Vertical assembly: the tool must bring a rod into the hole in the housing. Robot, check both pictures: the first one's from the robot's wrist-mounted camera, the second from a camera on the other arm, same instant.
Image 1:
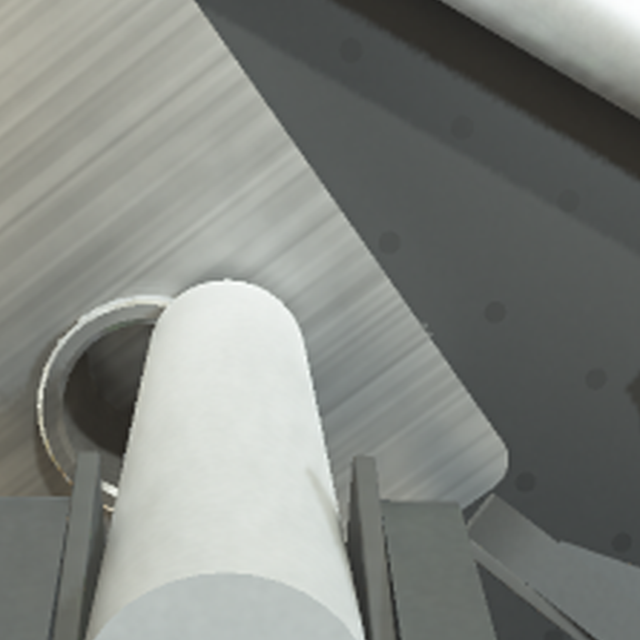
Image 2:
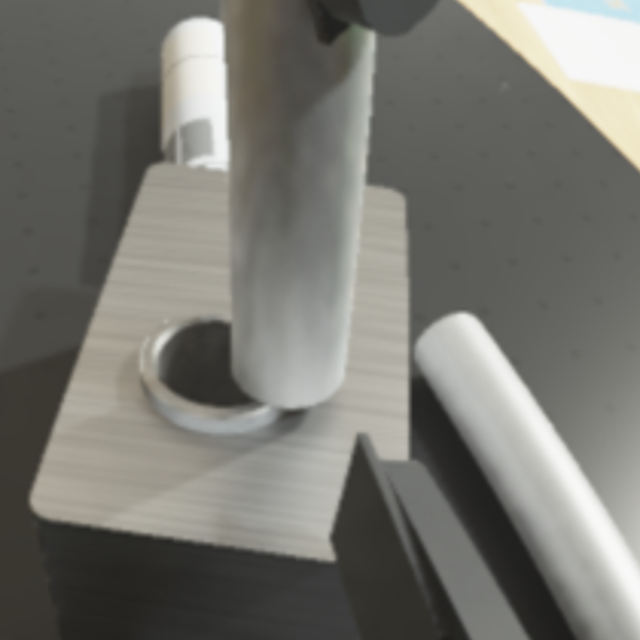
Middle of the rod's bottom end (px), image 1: (227,358)
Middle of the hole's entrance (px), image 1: (150,412)
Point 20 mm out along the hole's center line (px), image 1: (143,460)
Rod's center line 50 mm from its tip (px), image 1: (226,529)
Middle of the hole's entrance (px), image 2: (220,358)
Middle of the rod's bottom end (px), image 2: (288,365)
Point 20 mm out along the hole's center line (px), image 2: (224,243)
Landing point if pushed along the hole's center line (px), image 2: (288,368)
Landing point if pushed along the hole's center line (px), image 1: (227,357)
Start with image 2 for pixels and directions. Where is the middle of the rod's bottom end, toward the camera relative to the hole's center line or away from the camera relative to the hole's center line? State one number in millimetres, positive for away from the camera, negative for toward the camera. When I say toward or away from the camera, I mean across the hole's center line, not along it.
-1
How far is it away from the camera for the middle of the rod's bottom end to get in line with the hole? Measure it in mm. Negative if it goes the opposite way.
1
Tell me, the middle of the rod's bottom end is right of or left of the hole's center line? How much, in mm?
Right, 10 mm
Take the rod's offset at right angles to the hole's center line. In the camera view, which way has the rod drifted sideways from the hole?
To the right
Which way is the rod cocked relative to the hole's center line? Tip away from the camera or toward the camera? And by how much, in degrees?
Away, 2 deg
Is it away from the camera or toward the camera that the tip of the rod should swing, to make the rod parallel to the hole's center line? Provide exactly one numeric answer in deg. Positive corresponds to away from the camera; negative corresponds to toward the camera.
-2
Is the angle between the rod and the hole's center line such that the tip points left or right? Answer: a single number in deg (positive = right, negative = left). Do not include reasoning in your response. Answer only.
3
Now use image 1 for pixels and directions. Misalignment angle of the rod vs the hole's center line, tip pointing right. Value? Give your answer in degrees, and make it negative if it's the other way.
1
